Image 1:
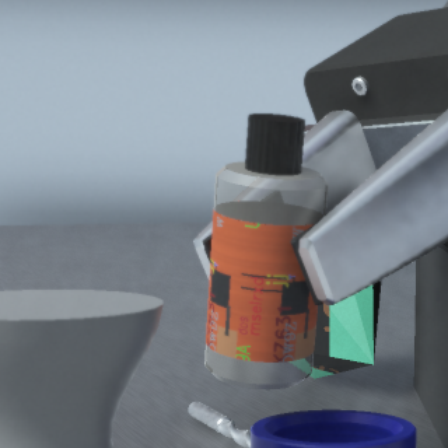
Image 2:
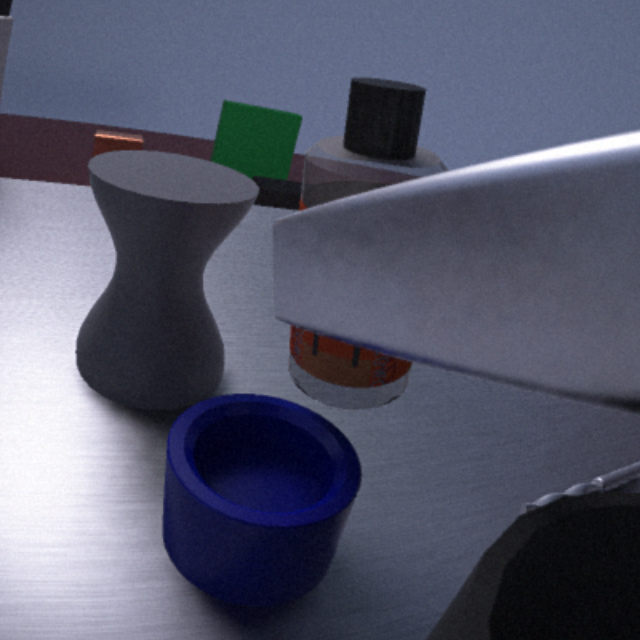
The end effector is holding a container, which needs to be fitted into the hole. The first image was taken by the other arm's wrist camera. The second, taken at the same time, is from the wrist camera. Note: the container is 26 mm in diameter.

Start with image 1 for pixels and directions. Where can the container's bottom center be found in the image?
(258,374)
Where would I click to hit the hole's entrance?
(333,426)
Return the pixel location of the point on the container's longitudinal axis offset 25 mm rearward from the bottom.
(265,274)
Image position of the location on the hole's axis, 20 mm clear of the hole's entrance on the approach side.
(334,342)
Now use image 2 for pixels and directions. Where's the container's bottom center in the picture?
(348,376)
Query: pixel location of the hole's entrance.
(266,451)
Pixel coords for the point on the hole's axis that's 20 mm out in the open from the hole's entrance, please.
(285,368)
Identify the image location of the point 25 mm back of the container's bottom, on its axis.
(362,274)
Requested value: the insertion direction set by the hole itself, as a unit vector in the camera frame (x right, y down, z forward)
[-0.27, 0.90, 0.33]
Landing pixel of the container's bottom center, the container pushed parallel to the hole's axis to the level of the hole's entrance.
(337,412)
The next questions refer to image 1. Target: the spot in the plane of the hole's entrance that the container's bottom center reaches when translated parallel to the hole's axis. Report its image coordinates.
(258,413)
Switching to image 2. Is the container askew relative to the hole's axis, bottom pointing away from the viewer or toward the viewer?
away
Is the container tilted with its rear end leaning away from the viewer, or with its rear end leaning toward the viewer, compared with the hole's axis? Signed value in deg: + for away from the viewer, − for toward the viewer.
-6
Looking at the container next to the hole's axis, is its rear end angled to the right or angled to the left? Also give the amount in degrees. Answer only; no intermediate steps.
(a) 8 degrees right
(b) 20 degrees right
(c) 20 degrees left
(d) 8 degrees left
d
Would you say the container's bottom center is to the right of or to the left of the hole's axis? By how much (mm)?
12.1 mm right
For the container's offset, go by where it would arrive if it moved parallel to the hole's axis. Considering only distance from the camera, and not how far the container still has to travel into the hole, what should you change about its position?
Move it closer to the camera
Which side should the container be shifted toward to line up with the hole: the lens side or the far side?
the lens side
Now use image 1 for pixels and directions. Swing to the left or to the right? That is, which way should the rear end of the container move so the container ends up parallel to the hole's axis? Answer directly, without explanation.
left
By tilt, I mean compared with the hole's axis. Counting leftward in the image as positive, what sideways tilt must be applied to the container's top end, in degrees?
5°
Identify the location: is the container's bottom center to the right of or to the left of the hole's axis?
left
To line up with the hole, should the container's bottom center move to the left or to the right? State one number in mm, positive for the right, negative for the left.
18.0
